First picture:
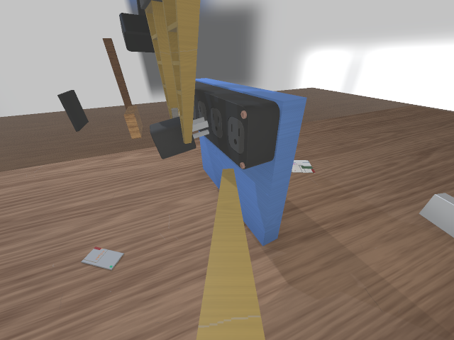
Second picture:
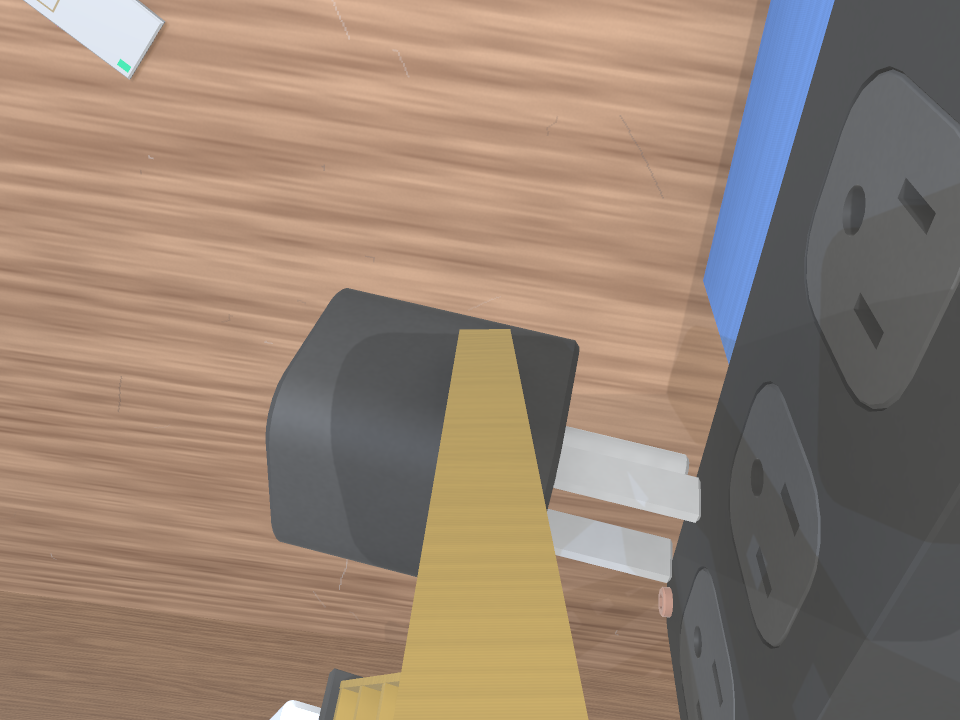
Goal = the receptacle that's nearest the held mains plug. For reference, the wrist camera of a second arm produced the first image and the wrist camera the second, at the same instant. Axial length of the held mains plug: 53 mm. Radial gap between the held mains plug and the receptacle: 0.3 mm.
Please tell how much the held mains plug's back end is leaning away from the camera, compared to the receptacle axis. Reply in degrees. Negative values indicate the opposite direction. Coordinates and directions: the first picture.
+8
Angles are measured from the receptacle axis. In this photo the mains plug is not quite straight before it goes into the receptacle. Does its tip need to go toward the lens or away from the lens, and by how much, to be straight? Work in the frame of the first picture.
Away from the lens, 8°
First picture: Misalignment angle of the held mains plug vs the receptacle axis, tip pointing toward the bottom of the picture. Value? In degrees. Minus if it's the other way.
-6
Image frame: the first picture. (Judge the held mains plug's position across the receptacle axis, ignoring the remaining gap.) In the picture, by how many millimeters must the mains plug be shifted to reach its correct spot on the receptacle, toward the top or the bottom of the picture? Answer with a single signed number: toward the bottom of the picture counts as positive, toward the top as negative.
-2 mm
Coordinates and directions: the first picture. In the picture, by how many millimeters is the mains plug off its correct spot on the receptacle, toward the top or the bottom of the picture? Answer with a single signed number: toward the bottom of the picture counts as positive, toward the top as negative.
+2 mm
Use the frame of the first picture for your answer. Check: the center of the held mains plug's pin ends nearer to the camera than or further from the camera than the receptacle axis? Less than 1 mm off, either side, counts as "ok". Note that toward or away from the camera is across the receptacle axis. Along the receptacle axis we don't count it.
ok
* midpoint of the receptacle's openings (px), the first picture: (216, 123)
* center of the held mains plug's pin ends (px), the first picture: (207, 126)
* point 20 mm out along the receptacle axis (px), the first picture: (198, 126)
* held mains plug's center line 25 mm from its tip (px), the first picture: (184, 133)
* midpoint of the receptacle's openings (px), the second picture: (766, 510)
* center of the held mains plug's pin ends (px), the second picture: (685, 502)
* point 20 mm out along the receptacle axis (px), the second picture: (615, 501)
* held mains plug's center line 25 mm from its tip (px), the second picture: (505, 459)
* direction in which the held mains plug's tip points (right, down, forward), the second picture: [0.97, 0.23, -0.08]
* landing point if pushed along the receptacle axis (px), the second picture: (762, 507)
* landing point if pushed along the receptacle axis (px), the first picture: (216, 124)
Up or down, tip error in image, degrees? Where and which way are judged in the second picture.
Down 10°
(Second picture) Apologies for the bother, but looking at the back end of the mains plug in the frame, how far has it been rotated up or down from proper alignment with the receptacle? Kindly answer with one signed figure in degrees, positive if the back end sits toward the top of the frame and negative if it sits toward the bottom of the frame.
+10°
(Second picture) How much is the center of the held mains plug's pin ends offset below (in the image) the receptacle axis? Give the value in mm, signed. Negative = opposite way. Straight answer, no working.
0
